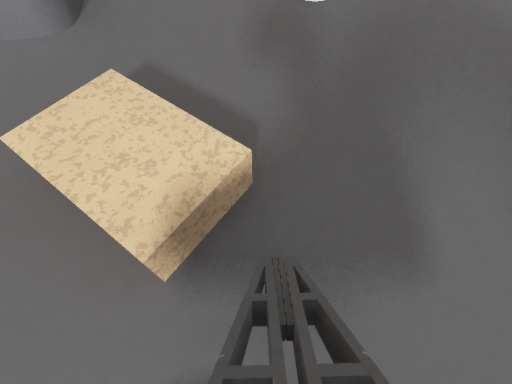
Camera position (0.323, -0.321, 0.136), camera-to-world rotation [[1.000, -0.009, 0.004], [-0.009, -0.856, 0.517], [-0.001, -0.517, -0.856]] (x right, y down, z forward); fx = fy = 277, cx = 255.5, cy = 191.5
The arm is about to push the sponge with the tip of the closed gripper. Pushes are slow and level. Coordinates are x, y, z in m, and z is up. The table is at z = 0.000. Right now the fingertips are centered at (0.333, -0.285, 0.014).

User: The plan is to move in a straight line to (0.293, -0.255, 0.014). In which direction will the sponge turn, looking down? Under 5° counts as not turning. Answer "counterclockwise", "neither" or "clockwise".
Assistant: neither
